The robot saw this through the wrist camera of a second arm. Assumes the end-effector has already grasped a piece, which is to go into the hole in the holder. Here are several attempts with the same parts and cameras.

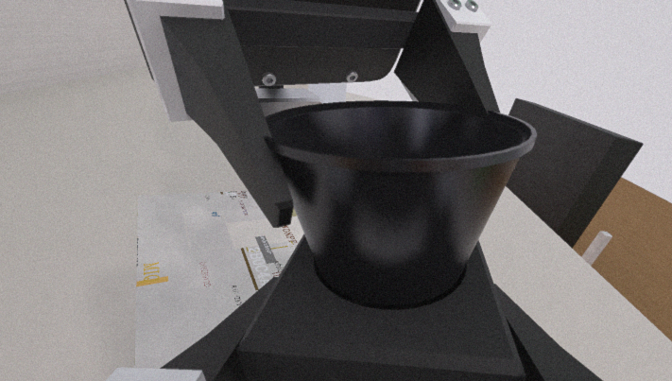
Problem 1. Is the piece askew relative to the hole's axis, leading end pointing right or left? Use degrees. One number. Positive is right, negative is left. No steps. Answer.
0
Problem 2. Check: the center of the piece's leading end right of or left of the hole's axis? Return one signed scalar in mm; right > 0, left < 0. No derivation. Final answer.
0.0
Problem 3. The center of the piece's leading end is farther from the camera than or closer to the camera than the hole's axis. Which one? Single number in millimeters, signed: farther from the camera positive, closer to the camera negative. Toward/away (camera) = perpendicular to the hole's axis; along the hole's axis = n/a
0.0

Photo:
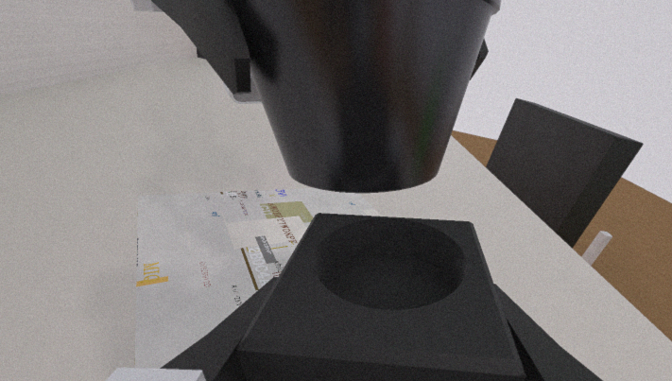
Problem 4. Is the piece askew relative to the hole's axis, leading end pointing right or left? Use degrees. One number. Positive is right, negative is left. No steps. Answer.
0
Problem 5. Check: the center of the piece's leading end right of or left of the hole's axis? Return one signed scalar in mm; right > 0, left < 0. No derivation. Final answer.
-8.7
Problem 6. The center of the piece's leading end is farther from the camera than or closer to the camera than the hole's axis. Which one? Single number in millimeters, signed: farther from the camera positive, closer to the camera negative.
+11.8

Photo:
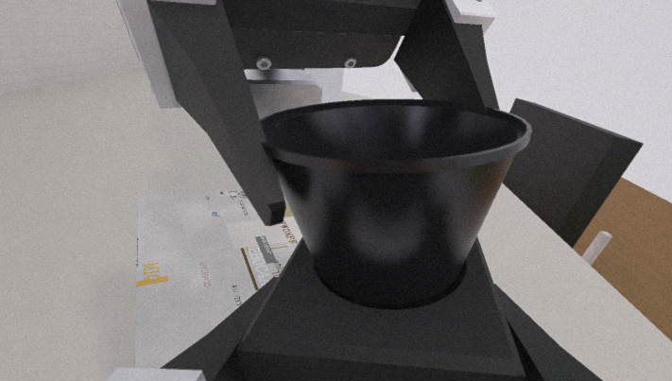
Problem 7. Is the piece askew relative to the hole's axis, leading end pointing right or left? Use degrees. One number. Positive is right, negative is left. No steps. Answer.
+1
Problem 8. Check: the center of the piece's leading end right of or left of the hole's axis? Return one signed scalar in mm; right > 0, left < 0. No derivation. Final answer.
-0.4
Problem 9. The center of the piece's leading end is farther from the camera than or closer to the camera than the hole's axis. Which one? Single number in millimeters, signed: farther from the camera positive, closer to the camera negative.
+0.2

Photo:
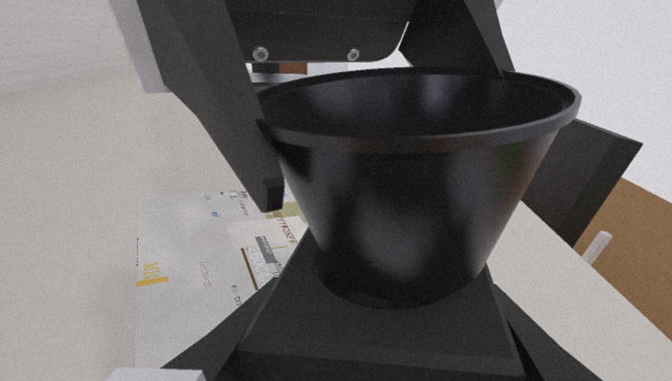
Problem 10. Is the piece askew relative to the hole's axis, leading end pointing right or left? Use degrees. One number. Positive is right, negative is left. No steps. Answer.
+3
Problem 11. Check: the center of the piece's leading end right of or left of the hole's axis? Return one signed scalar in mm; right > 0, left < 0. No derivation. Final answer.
+4.4
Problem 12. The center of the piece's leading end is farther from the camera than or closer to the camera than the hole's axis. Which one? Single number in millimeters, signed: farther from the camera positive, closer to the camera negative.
-5.6

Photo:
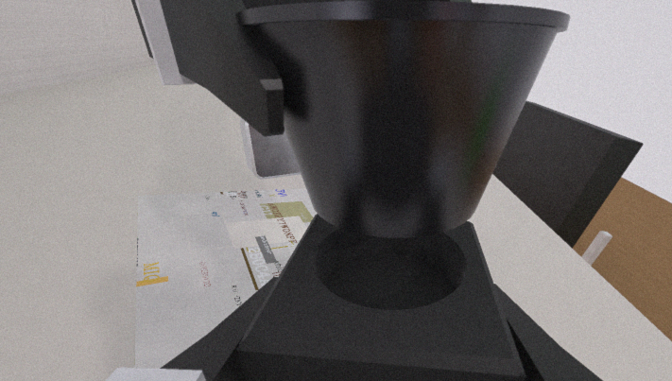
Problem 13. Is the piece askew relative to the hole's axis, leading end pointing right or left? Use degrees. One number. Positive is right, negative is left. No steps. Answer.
0
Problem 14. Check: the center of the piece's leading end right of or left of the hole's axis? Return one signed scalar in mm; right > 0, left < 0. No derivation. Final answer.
+0.5
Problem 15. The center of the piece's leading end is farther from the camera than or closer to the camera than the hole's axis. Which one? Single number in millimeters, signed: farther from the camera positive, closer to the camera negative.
-0.7

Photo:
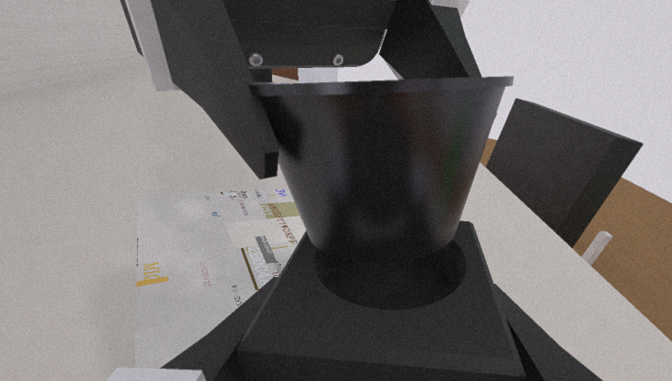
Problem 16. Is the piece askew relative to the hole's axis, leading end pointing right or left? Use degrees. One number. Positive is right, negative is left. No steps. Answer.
+3
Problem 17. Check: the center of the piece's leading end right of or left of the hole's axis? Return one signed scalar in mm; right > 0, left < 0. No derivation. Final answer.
-2.9
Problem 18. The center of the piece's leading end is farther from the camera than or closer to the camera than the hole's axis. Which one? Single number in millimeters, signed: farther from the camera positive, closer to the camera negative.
+3.8
